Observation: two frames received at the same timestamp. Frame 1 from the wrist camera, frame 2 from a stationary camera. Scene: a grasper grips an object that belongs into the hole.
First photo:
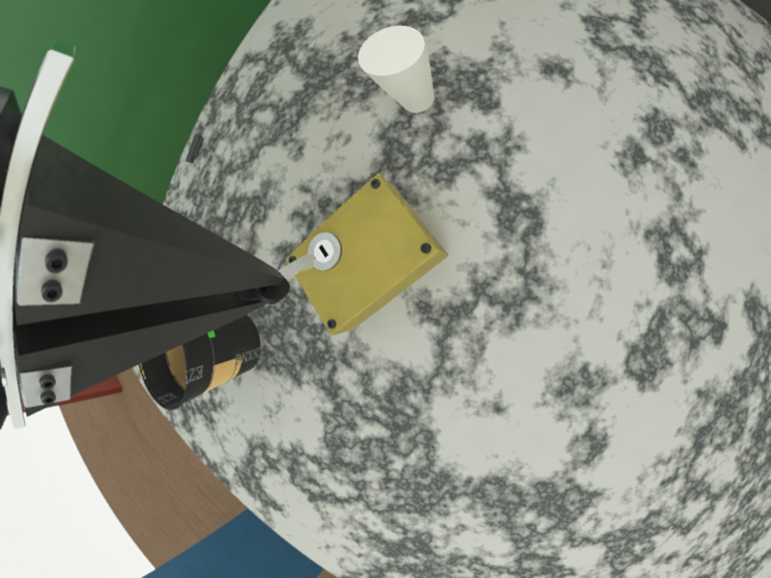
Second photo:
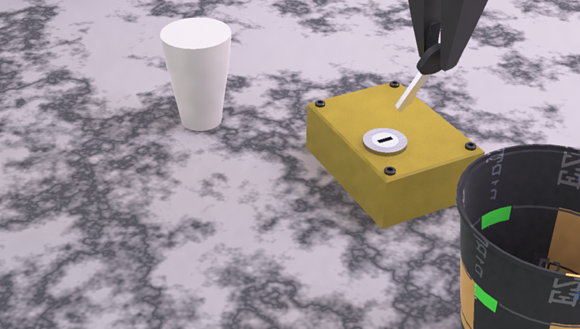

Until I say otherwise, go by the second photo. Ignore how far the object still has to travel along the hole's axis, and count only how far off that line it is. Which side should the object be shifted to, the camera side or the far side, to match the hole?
The camera side, 3.9 mm.

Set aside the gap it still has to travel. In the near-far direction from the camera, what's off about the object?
It's too far from the camera.

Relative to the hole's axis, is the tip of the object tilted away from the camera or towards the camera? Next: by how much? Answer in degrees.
Away, 8 deg

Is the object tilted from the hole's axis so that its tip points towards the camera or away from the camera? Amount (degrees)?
Away, 8 deg

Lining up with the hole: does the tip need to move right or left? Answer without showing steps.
Left

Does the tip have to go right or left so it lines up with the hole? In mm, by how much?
Left, 5.9 mm

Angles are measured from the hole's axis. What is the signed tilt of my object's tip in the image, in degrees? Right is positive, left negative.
-24°

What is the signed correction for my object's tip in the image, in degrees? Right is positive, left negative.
24°
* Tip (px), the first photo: (314, 258)
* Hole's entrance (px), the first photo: (323, 251)
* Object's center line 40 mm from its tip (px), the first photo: (265, 287)
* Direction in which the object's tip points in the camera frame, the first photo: [0.43, -0.41, 0.81]
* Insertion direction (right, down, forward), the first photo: [0.35, 0.00, 0.94]
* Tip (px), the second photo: (399, 110)
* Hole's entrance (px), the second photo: (385, 139)
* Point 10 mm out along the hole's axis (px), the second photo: (386, 123)
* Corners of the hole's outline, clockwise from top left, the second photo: (376, 140), (390, 136), (393, 139), (379, 143)
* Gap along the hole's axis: 16.4 mm
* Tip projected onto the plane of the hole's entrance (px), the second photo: (396, 136)
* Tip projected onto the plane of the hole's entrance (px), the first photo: (329, 260)
